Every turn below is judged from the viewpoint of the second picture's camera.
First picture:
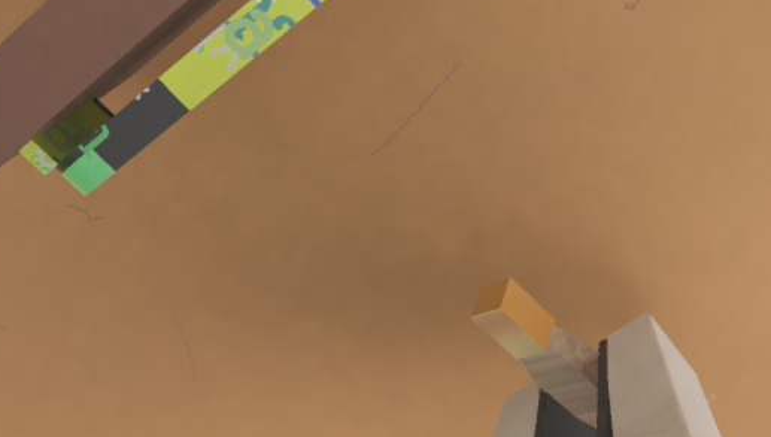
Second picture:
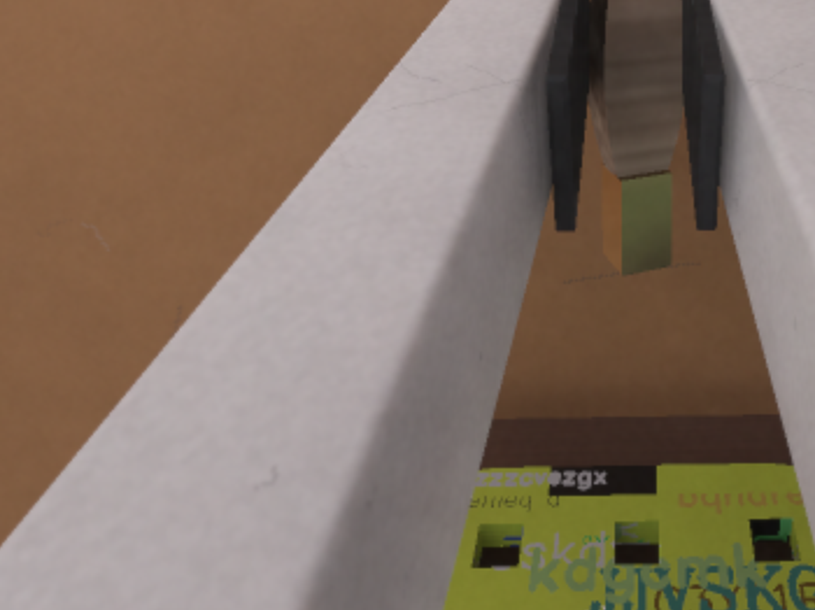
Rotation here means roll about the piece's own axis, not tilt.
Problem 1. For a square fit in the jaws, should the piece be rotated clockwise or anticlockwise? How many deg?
23 degrees clockwise

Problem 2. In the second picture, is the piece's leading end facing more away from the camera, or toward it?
away

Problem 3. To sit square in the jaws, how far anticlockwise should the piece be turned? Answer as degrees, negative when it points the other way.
-23
